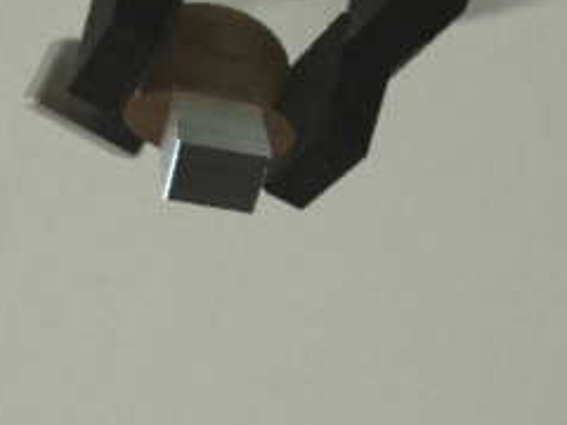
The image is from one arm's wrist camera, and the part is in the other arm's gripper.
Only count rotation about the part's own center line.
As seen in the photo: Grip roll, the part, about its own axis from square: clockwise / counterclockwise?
counterclockwise
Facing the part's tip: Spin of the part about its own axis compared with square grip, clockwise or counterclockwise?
counterclockwise
